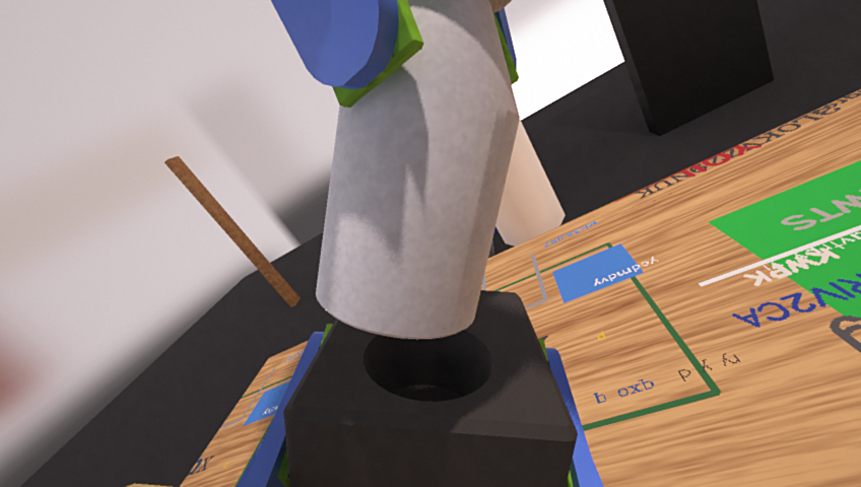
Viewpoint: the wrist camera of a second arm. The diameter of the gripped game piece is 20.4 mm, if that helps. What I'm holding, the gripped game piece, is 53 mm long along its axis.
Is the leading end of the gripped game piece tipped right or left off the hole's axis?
Left
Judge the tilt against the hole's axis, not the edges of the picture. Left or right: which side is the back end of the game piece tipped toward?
Right
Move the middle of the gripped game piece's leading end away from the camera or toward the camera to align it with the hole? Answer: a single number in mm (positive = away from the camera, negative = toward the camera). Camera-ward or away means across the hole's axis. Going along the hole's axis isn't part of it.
7.1
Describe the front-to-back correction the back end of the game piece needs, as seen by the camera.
Leaning toward the camera
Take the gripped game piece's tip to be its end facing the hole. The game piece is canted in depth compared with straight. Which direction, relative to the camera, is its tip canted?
Toward the camera
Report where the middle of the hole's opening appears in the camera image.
x=428, y=355
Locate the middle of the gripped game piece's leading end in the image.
x=396, y=302
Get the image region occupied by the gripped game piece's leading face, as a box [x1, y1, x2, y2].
[319, 276, 469, 339]
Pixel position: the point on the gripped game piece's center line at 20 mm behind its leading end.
x=424, y=146
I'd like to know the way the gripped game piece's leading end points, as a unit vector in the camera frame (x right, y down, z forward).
[-0.18, 0.96, 0.21]
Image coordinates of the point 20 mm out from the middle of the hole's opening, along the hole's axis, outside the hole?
x=435, y=236
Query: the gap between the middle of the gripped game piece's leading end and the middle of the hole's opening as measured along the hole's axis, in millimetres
13.0 mm
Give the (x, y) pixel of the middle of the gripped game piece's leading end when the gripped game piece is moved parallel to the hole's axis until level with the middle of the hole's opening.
x=394, y=384
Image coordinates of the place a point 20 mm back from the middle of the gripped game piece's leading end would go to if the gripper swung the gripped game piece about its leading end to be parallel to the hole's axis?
x=400, y=143
